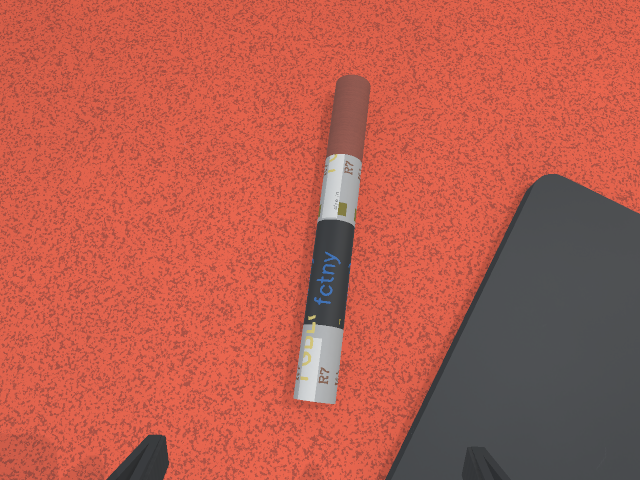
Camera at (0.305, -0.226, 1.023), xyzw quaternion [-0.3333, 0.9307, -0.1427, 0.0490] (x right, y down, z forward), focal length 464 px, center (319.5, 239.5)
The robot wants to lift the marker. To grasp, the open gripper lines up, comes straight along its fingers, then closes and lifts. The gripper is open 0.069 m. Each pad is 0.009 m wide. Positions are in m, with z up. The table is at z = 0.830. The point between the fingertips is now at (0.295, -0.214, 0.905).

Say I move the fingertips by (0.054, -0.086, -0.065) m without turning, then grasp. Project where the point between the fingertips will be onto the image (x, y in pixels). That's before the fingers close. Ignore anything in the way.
(347, 177)

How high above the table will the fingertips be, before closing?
0.010 m

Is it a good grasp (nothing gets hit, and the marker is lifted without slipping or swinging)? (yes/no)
yes

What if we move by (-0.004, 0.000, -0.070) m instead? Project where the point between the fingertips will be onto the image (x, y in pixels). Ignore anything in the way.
(325, 436)
